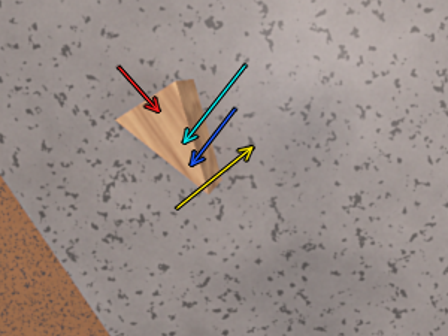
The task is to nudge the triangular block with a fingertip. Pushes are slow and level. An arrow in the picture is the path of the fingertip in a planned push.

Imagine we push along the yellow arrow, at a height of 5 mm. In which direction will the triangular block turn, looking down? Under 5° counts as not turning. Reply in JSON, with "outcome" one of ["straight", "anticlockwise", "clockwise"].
{"outcome": "anticlockwise"}
